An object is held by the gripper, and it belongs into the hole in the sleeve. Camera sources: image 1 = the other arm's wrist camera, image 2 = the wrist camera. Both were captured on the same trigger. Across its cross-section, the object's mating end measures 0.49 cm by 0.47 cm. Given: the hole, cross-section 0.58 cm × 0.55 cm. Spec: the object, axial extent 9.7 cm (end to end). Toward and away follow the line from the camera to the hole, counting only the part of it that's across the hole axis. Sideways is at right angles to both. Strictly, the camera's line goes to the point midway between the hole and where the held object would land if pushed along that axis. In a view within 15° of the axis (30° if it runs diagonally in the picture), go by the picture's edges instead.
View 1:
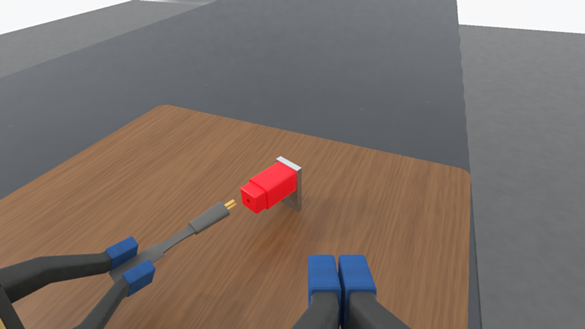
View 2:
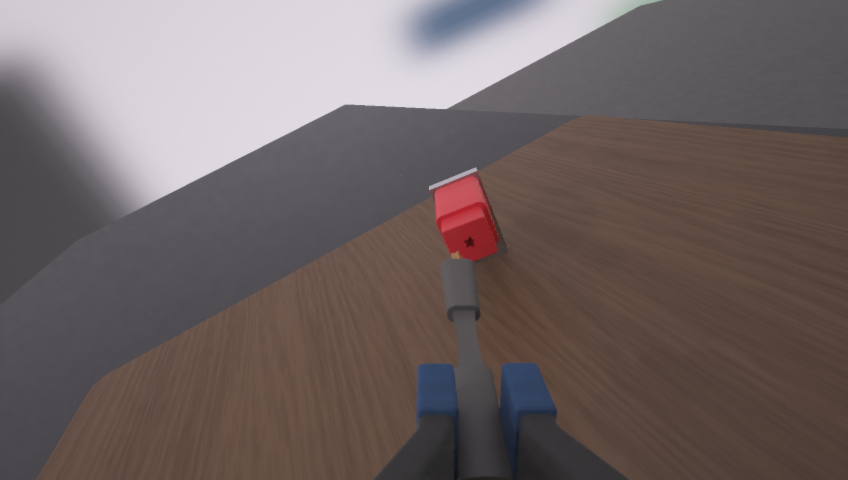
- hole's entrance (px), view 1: (248, 201)
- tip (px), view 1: (234, 201)
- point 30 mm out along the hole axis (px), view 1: (218, 221)
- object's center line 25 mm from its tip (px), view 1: (208, 218)
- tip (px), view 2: (456, 255)
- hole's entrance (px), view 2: (470, 242)
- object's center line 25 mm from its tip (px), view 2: (460, 290)
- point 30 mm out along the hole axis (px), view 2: (477, 280)
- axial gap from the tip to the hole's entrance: 9 mm
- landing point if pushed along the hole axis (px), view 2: (454, 245)
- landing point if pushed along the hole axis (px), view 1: (243, 196)
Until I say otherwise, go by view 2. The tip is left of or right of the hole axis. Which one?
left
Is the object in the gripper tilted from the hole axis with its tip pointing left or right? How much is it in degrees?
0°
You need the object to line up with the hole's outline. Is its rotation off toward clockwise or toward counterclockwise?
It's off toward clockwise.
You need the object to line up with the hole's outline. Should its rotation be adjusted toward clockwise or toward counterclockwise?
It should be adjusted toward counterclockwise.
